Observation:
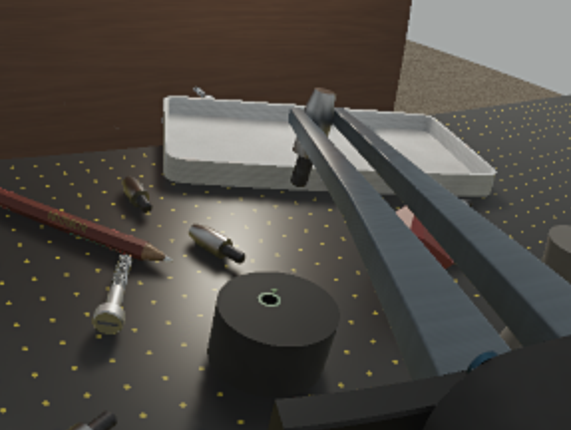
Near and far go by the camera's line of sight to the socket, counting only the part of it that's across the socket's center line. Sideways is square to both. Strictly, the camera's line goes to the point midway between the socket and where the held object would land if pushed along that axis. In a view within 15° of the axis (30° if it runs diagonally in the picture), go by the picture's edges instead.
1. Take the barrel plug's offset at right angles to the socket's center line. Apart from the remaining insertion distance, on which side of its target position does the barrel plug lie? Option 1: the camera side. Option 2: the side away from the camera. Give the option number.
2

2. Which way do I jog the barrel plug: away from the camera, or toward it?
toward

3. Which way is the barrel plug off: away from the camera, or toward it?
away

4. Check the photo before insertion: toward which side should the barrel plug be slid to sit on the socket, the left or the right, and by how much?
The left, 1 mm

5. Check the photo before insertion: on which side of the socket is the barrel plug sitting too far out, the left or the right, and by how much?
The right, 1 mm

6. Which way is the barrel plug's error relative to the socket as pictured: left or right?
Right

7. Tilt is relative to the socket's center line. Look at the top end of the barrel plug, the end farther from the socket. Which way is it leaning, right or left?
Right
